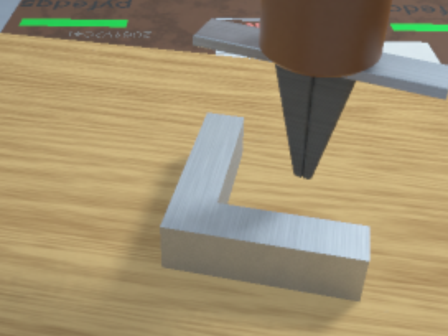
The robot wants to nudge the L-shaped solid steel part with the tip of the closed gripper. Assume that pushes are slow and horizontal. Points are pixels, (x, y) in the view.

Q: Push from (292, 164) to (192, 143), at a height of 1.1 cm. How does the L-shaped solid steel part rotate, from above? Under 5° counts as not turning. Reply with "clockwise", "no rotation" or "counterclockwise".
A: counterclockwise
